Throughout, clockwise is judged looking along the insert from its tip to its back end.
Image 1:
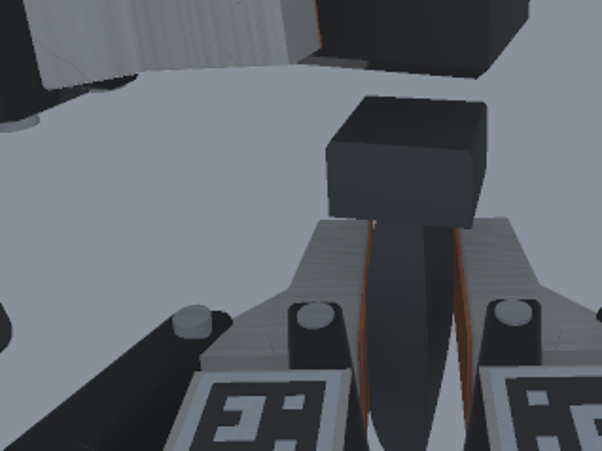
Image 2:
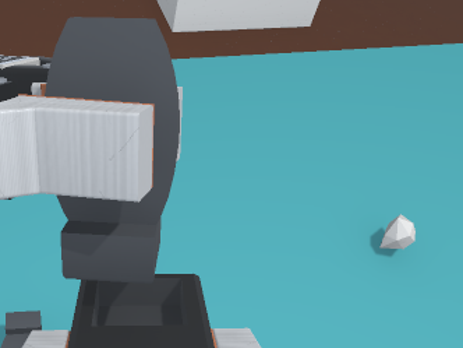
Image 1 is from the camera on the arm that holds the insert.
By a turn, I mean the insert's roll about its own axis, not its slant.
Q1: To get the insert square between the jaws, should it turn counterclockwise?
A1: yes

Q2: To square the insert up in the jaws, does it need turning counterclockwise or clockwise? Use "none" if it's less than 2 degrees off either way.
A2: counterclockwise
